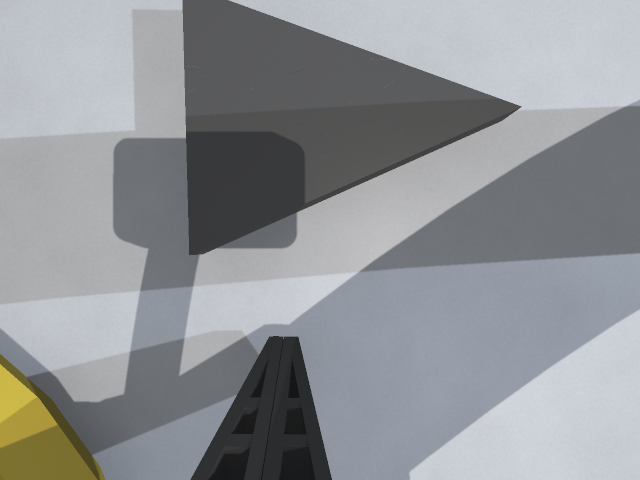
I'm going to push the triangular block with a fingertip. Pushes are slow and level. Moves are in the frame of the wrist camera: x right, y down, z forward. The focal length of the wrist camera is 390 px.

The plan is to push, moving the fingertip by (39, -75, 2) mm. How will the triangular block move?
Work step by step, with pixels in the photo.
The push goes from (284, 360) to (417, 104).
In the photo, it goes mostly up.
The center of mass is at (299, 121).
The push's line passes right of the center of mass.
Pushing up, right of the center of mass, turns it counterclockwise.
Answer: It slides, and turns counterclockwise by about 25° (seen from above).
